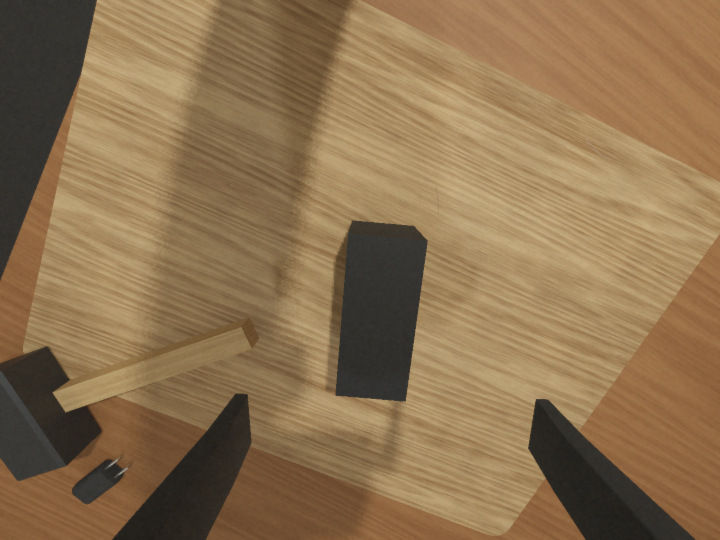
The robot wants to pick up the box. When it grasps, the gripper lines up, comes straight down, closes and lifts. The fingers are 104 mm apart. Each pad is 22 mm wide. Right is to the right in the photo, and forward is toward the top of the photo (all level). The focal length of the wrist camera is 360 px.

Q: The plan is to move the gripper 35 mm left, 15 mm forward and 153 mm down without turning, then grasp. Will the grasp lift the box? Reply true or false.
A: false

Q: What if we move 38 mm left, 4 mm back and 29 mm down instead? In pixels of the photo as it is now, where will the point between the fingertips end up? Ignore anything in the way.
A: [301, 385]

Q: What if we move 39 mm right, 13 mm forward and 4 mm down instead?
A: [496, 386]

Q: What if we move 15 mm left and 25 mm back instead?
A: [349, 476]

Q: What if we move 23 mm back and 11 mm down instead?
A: [387, 451]

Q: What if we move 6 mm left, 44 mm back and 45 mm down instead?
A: [370, 435]

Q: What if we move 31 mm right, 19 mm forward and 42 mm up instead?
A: [532, 469]

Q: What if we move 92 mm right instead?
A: [642, 424]

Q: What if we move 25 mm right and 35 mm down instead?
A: [439, 372]
